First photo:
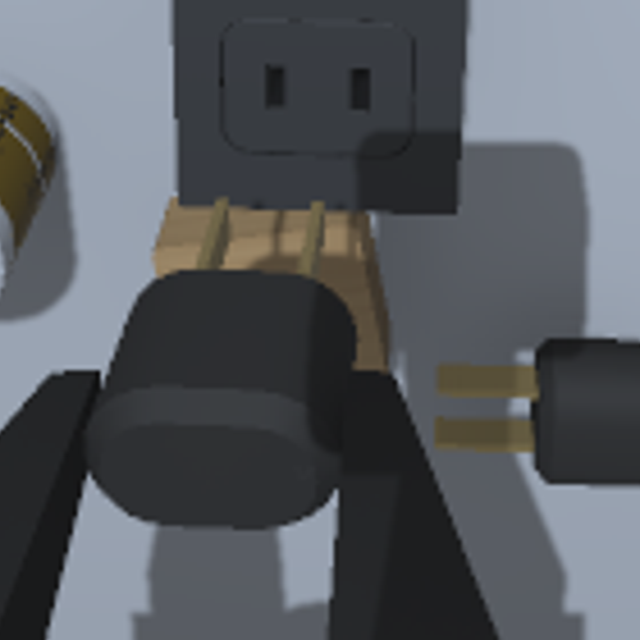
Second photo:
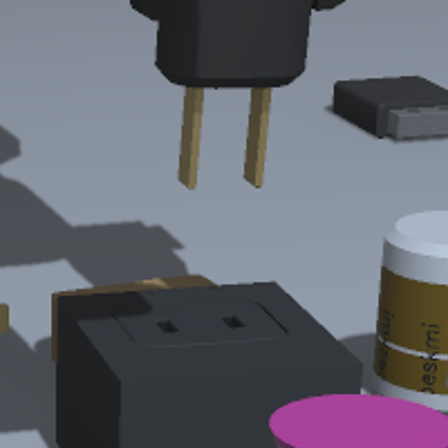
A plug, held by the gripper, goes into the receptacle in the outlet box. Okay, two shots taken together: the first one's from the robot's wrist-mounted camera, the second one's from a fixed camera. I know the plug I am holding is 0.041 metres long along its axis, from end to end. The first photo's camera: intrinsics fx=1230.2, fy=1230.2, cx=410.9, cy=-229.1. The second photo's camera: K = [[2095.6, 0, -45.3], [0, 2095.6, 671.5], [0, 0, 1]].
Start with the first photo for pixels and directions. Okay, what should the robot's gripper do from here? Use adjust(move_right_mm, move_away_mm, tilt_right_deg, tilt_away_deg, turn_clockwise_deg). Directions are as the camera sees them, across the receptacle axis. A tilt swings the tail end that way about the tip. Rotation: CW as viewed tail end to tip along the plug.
adjust(3.5, -4.8, 2, 0, 2)
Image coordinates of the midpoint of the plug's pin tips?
[271, 218]
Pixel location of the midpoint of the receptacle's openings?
[317, 89]
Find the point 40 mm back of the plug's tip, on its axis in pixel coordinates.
[209, 468]
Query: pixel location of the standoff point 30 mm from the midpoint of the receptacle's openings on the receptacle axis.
[298, 217]
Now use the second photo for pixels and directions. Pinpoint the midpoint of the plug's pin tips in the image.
[219, 184]
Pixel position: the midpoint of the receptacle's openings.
[199, 323]
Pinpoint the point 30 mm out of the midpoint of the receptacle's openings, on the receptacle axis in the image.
[206, 163]
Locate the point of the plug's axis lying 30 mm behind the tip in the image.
[234, 16]
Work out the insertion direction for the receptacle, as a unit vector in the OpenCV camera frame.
[0.01, 0.89, 0.46]
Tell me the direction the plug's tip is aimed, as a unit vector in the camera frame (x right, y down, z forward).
[-0.03, 0.89, 0.46]
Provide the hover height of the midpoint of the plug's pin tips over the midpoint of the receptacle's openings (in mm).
25 mm
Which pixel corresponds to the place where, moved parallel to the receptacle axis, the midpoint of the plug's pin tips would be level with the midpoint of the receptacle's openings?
[213, 314]
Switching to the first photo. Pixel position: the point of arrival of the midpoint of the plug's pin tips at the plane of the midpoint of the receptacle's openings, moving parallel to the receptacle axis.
[290, 113]
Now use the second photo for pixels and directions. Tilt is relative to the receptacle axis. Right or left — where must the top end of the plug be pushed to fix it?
It must be pushed to the left.
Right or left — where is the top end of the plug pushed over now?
It is pushed over to the right.
